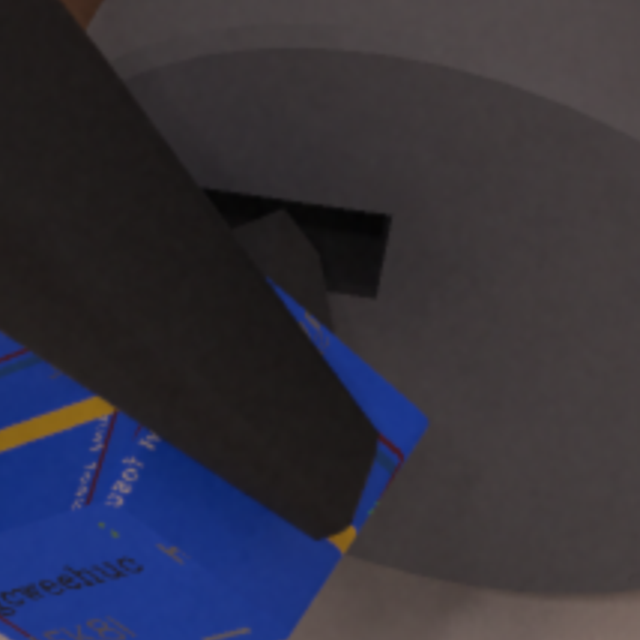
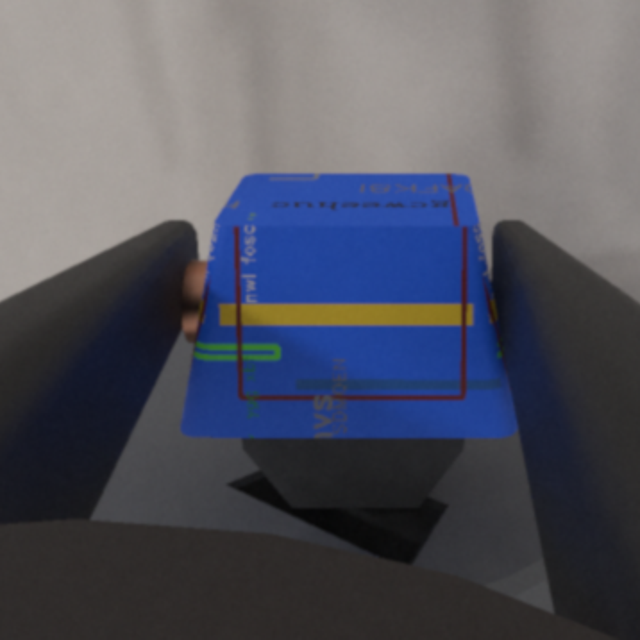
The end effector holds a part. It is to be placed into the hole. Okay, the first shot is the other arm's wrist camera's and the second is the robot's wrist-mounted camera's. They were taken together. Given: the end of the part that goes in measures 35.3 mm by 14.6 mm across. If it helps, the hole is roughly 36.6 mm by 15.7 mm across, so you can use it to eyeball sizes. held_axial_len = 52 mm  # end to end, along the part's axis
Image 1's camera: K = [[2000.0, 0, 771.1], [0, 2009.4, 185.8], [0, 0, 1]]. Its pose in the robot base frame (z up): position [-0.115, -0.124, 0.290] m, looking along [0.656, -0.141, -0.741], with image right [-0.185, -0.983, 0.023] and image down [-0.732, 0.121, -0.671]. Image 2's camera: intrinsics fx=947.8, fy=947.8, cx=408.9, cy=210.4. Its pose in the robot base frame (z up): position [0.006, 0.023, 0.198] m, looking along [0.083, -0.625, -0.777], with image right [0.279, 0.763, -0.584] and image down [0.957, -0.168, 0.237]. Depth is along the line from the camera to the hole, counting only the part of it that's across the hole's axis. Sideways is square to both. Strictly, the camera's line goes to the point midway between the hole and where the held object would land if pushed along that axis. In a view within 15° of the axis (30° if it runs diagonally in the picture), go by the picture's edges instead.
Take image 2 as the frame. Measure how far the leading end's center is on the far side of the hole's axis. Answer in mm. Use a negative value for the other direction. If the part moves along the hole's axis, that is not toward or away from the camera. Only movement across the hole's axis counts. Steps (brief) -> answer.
Image 2: leading end at (356, 492), hole at (344, 499)
Image 1: leading end at (252, 251), hole at (254, 239)
Let g be the gap along the axis, d the offset away from image 2's camera, and s the offset to the right in image 2
s ≈ 2.0 mm
In image 2 it looks 0.9 mm out along the axis: 0.83 g + 0.56 d = 0.9
In image 1 it looks 0.4 mm across the axis (right is positive): 0.9 d - 0.44 s = 0.4
Solving: g = 0.1 mm, d = 1.4 mm
=> +1.4
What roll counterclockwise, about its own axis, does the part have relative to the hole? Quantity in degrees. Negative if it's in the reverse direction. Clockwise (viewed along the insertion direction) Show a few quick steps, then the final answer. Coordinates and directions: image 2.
Across its leading end, its midline runs from (297, 492) to (416, 492)
Matched to the hole, that would run from (311, 473) to (405, 513)
So it's rolled about 36° counterclockwise
=> +36
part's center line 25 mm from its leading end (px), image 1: (182, 405)
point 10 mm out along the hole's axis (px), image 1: (227, 298)
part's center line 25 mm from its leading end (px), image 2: (354, 359)
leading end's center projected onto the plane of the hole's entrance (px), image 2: (356, 493)
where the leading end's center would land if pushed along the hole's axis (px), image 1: (252, 250)
